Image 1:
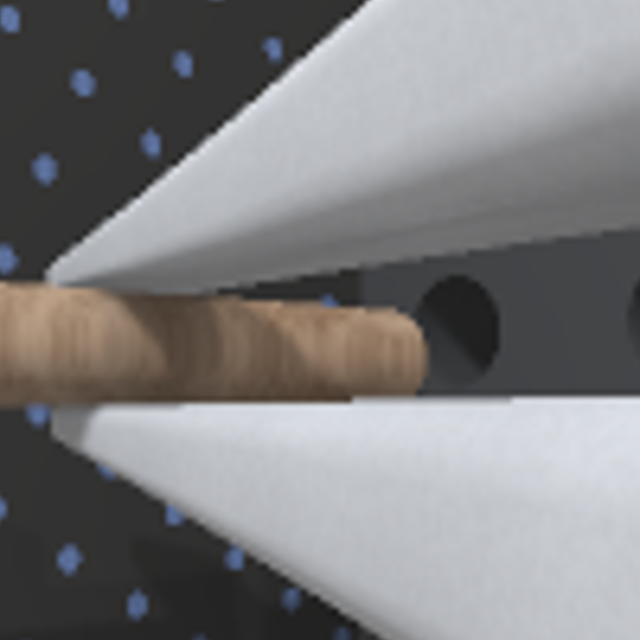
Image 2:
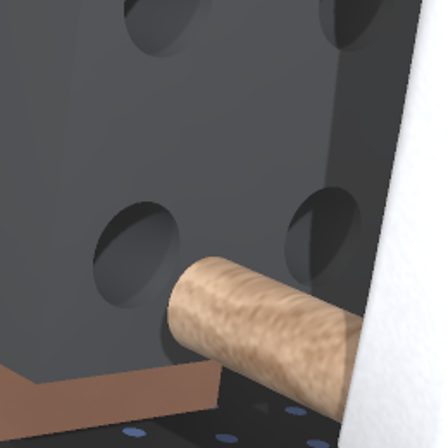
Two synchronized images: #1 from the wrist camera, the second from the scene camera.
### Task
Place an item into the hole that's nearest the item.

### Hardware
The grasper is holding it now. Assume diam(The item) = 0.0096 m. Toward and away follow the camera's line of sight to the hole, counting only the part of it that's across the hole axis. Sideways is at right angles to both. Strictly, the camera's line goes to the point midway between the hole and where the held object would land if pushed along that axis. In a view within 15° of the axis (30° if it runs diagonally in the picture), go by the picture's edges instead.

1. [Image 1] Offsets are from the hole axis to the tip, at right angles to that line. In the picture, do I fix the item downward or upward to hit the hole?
Fix it upward in the picture.

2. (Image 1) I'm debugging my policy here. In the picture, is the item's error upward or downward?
Downward

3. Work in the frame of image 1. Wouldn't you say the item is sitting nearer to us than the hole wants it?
No

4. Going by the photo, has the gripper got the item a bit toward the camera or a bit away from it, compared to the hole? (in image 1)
A bit away from the camera, 3 mm.
